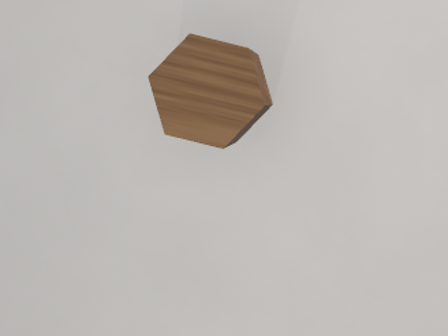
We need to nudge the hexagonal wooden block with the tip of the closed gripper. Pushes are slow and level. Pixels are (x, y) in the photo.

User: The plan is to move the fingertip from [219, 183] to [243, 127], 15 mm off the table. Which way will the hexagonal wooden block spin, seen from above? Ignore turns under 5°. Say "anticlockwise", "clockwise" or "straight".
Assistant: anticlockwise
